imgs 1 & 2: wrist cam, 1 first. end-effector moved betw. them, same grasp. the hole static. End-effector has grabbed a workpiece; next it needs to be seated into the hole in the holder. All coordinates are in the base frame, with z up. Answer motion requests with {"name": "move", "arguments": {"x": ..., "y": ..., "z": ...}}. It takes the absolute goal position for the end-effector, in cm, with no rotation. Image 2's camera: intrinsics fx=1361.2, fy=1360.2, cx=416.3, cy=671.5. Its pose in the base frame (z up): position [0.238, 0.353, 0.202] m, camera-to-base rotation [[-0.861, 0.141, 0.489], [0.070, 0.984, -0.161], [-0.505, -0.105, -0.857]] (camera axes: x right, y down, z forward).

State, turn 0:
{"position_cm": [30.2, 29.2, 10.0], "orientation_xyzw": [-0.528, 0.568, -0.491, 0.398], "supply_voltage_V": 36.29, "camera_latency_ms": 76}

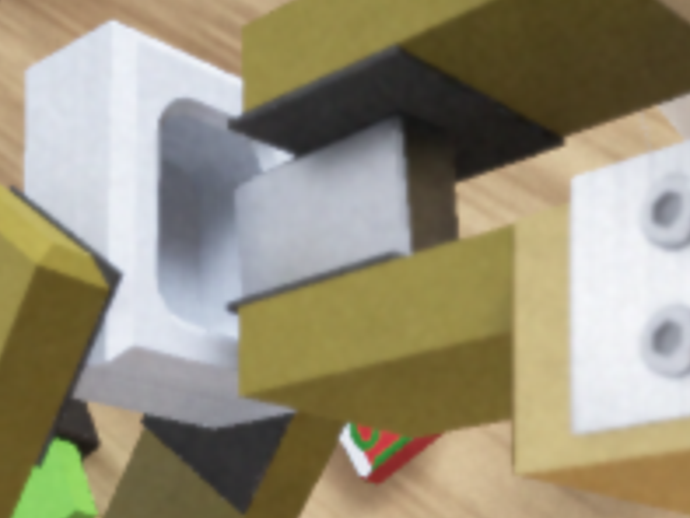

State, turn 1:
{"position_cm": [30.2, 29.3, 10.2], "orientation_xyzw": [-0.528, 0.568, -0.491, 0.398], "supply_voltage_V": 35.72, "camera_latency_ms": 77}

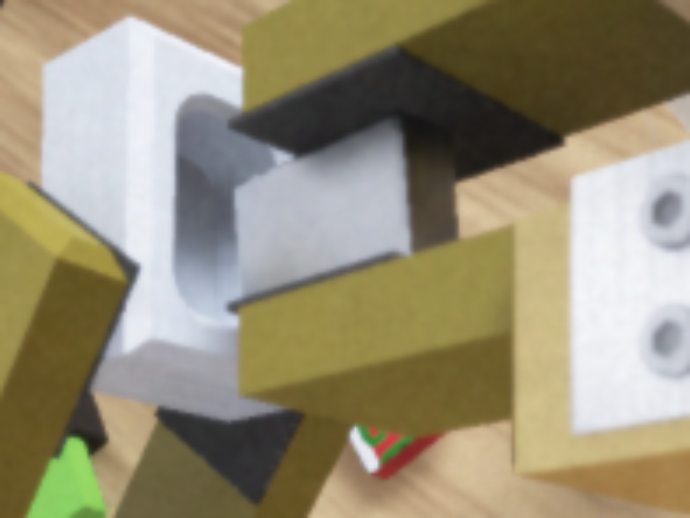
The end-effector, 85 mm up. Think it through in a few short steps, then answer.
Now at [30.2, 29.3, 10.2]
Move by [0.0, 0.0, 8.5]
x: 30.2 + 0.0 = 30.2
y: 29.3 + 0.0 = 29.3
z: 10.2 + 8.5 = 18.7
=> {"name": "move", "arguments": {"x": 30.2, "y": 29.3, "z": 18.7}}
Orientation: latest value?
[-0.528, 0.568, -0.491, 0.398]
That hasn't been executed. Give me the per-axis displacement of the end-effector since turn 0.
[0.0, 0.1, 0.2]
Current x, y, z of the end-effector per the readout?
[30.2, 29.3, 10.2]
